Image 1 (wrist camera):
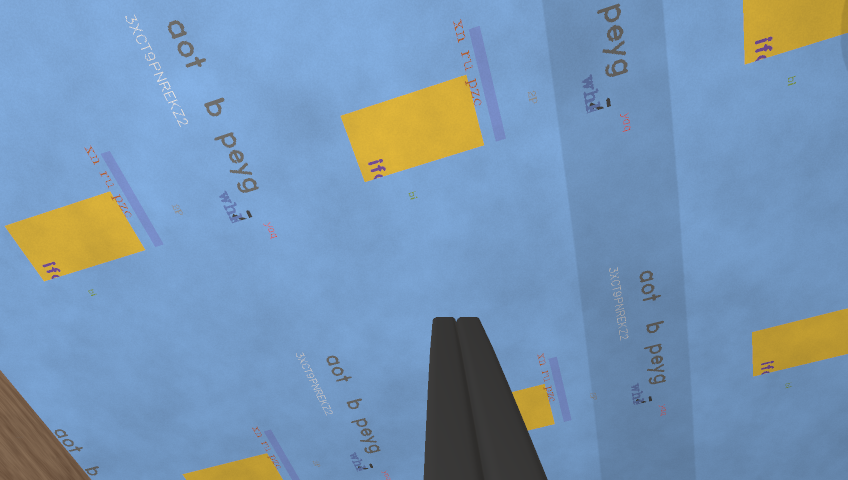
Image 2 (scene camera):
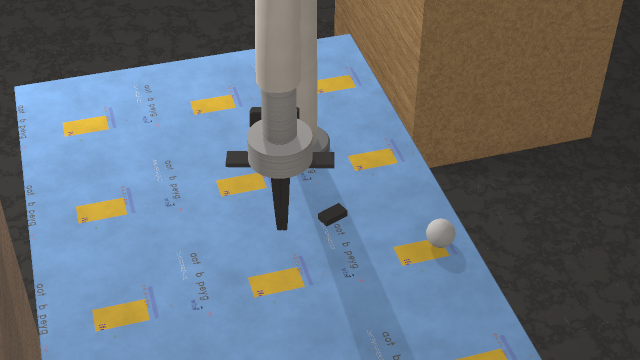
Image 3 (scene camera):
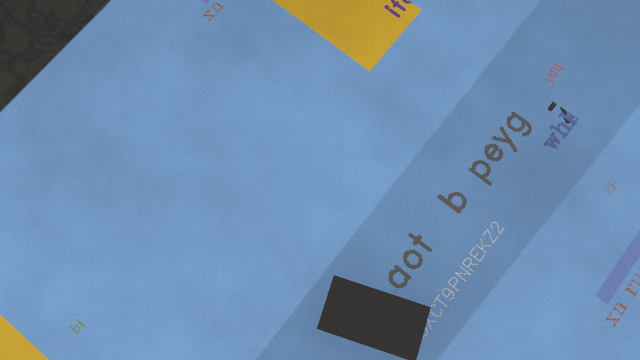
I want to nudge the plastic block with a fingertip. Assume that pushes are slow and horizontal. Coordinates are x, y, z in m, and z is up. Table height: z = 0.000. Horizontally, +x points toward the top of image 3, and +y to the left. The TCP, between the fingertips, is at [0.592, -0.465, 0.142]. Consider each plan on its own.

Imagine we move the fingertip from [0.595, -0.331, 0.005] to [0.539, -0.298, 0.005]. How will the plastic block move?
It slides, and turns clockwise by about 60° (seen from above).

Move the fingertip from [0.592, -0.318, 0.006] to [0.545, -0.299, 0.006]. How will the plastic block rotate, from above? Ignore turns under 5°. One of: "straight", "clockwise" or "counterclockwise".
clockwise

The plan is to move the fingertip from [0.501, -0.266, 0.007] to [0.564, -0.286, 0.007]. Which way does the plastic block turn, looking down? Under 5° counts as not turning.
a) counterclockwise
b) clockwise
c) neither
b
